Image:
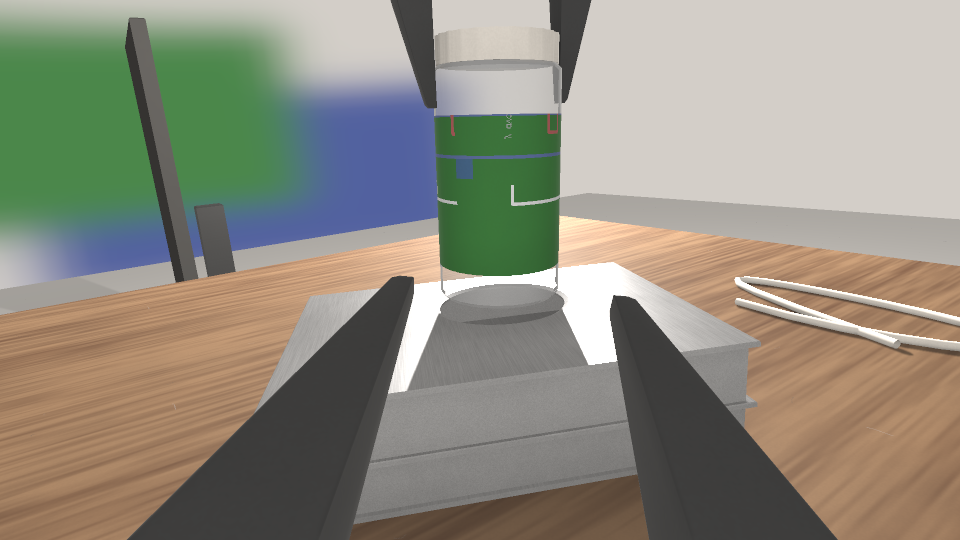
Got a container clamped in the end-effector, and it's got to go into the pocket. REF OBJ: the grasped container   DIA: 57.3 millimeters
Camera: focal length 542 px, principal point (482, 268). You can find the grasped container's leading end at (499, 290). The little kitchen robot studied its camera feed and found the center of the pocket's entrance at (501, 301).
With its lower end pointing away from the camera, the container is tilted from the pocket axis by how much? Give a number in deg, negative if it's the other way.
1
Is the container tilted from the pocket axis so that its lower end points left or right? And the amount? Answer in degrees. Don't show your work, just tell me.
left, 3°
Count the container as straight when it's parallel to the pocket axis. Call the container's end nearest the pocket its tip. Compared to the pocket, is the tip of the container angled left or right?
Left.
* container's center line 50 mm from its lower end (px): (498, 188)
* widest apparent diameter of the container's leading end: 108 px
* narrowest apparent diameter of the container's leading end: 33 px
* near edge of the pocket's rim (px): (503, 322)
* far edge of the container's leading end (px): (498, 275)
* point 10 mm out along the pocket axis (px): (500, 282)
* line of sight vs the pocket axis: 72°
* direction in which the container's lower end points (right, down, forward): [0.02, 0.96, 0.26]
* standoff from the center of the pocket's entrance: 5 mm
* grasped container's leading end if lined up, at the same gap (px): (501, 291)
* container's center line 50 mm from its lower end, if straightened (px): (492, 188)
